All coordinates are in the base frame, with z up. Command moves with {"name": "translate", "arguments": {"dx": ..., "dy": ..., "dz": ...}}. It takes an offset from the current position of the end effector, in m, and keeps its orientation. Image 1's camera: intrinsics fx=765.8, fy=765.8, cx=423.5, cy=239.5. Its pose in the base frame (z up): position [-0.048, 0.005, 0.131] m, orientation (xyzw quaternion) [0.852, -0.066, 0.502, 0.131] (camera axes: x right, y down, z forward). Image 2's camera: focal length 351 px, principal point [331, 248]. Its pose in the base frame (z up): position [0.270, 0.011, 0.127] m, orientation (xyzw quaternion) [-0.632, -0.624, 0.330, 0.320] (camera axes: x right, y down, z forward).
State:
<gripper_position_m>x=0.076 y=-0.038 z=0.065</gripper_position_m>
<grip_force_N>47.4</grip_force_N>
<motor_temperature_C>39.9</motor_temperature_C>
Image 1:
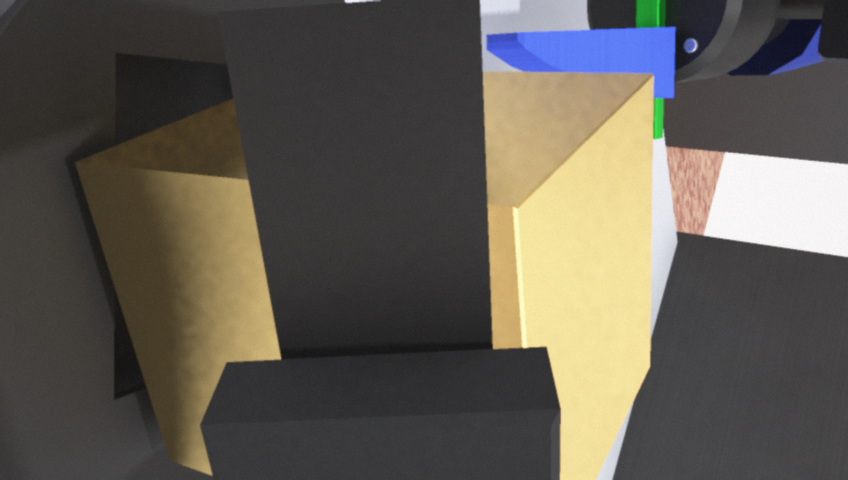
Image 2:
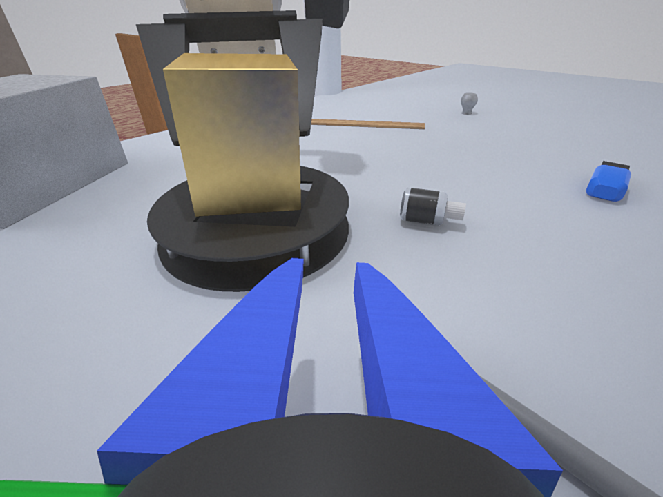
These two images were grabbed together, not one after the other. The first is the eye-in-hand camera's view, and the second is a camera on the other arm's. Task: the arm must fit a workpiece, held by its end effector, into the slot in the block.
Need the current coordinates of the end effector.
x=0.076 y=-0.038 z=0.065
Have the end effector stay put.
{"name": "translate", "arguments": {"dx": 0.000, "dy": 0.000, "dz": 0.000}}
